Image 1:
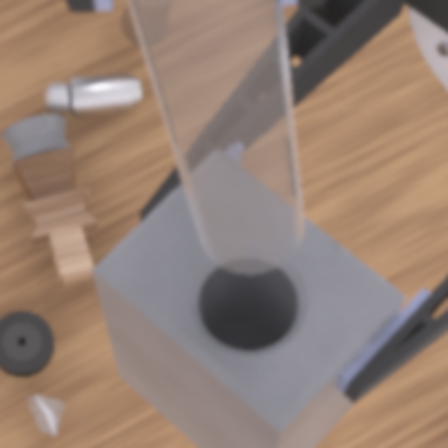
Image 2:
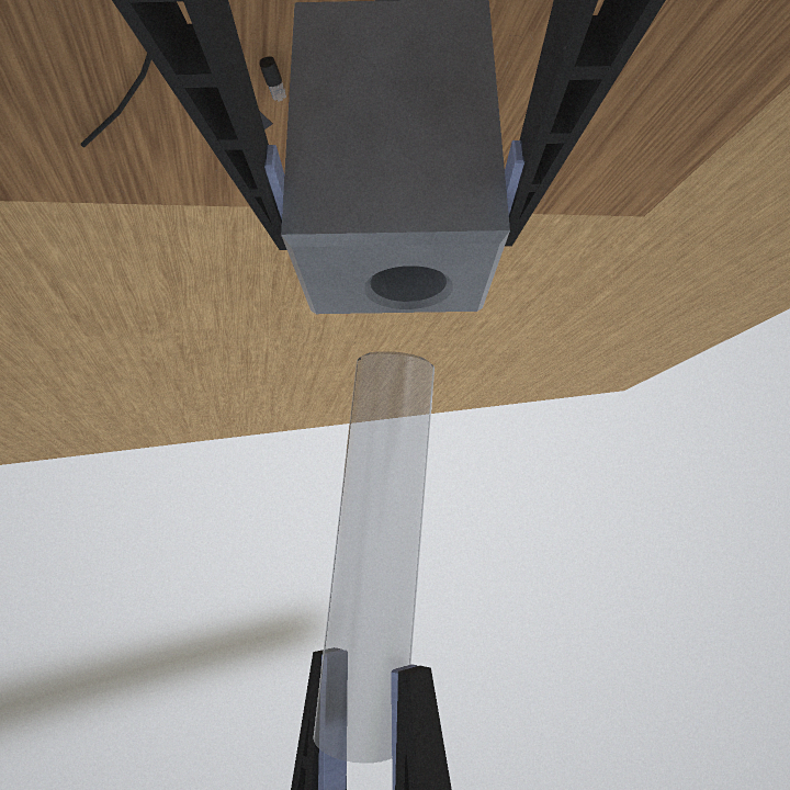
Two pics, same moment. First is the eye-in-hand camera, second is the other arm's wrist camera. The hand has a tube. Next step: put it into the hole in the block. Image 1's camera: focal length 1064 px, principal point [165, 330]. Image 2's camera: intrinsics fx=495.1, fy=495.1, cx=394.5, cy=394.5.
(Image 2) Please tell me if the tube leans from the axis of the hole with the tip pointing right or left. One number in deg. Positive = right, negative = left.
6
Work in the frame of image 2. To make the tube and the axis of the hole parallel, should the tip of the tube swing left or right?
Left
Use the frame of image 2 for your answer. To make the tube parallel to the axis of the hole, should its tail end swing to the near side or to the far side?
Near side
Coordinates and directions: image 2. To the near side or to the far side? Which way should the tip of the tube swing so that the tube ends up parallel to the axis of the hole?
Far side
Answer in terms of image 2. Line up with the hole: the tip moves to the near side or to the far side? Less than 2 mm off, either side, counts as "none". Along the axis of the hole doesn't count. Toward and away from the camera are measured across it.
Far side
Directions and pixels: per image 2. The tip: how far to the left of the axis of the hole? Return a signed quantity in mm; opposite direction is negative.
4
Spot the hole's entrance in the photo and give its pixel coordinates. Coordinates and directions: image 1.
[248, 300]
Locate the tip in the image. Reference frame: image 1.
[251, 228]
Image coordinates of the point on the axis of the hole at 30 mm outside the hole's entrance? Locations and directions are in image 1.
[253, 243]
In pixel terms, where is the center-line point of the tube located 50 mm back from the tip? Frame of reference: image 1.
[223, 88]
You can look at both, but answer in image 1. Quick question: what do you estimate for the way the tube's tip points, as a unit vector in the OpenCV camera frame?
[0.17, 0.37, 0.92]
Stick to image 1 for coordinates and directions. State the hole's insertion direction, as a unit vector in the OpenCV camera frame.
[0.04, 0.35, 0.94]
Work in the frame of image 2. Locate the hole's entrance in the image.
[408, 289]
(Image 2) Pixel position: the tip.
[395, 362]
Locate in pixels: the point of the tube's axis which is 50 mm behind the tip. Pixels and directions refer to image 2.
[377, 550]
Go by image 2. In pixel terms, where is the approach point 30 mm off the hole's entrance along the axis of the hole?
[410, 385]
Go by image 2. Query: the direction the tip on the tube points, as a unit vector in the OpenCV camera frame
[0.09, -0.97, 0.21]
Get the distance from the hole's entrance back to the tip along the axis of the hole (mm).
25 mm
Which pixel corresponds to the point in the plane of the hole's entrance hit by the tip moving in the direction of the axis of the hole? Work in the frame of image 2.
[394, 282]
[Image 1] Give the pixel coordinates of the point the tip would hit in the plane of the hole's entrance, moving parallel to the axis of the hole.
[247, 276]
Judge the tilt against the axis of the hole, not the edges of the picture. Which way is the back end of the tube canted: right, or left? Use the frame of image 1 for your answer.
It's canted left.
